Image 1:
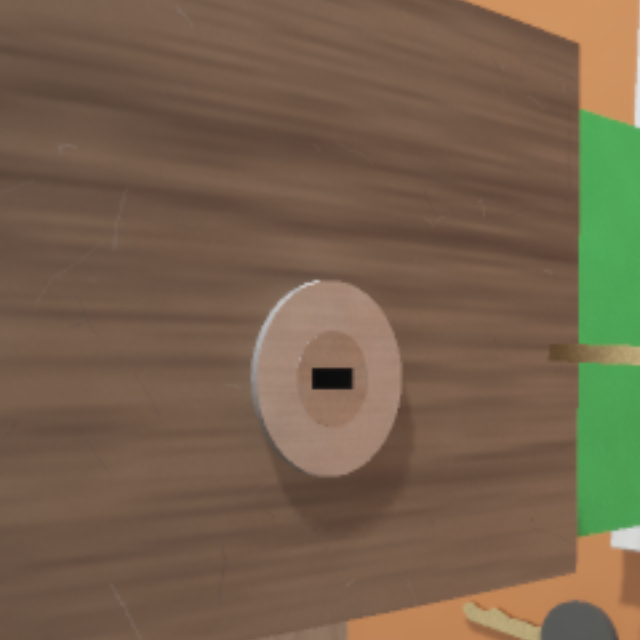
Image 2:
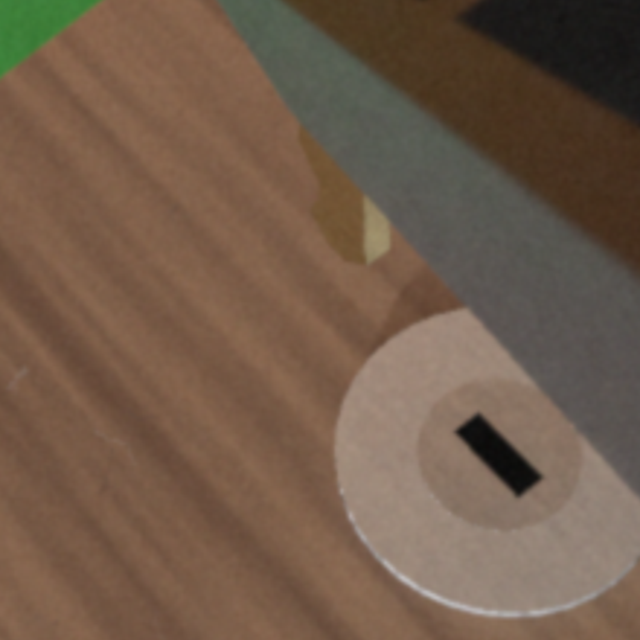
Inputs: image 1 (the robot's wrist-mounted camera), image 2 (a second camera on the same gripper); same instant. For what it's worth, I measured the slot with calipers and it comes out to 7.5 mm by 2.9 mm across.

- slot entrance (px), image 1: (333, 378)
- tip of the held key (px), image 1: (553, 352)
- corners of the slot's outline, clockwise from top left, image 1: (312, 367), (353, 368), (353, 389), (312, 389)
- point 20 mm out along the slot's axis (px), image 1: (444, 379)
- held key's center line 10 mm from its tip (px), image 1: (620, 354)
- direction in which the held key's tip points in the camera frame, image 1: [-0.81, -0.07, 0.59]
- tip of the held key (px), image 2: (346, 242)
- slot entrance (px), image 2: (498, 454)
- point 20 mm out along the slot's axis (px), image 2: (501, 369)
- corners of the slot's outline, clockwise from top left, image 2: (452, 431), (478, 410), (544, 477), (518, 499)
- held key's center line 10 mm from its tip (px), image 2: (343, 182)
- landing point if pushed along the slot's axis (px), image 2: (361, 370)
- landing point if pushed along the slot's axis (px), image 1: (398, 354)
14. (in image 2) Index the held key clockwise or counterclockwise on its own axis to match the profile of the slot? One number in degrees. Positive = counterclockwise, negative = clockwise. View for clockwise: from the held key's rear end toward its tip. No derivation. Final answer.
0
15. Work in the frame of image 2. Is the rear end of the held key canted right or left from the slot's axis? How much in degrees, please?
right, 1 deg
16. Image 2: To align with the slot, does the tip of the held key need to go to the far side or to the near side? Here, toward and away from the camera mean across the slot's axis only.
near side
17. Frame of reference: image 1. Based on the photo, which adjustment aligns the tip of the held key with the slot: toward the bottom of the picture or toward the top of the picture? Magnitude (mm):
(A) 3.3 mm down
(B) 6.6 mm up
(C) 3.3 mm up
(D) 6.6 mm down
A
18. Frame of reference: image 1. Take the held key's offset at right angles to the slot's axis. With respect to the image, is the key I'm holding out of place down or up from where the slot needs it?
up
